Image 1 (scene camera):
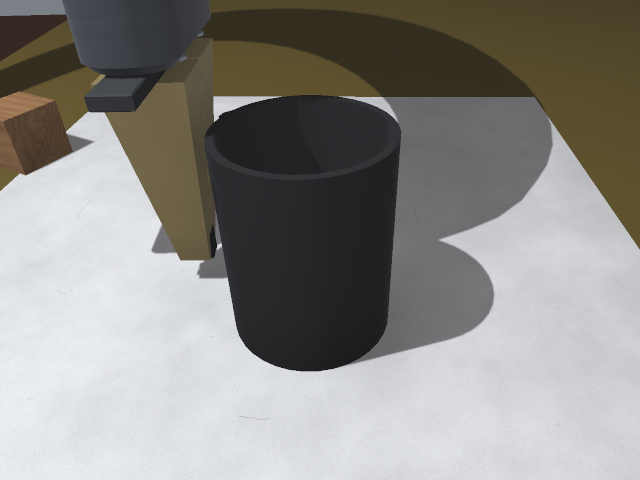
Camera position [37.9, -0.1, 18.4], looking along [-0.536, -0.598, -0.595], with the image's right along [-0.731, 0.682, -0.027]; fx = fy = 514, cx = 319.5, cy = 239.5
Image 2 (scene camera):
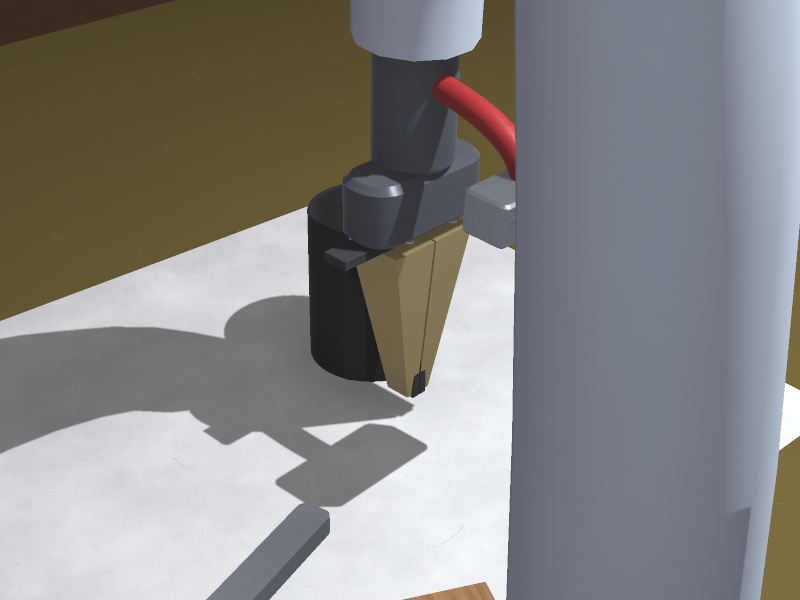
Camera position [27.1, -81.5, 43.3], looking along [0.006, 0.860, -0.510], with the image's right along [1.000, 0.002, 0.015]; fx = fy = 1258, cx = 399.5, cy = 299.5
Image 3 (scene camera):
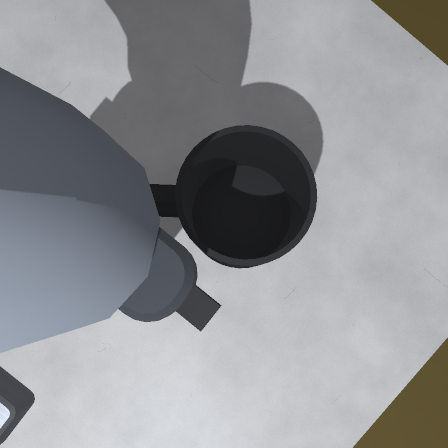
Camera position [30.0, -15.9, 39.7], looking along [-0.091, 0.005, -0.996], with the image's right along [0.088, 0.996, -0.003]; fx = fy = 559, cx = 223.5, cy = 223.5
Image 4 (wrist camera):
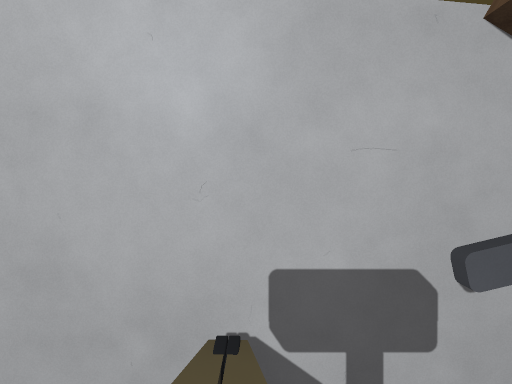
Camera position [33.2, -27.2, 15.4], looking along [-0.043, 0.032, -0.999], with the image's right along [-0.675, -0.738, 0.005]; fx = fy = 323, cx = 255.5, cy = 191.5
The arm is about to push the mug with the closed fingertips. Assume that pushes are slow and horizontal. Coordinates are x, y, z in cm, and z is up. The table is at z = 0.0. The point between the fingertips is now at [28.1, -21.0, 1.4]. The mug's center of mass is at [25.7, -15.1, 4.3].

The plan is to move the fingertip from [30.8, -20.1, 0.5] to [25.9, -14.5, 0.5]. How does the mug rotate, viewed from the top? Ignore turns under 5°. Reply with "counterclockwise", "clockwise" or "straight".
counterclockwise
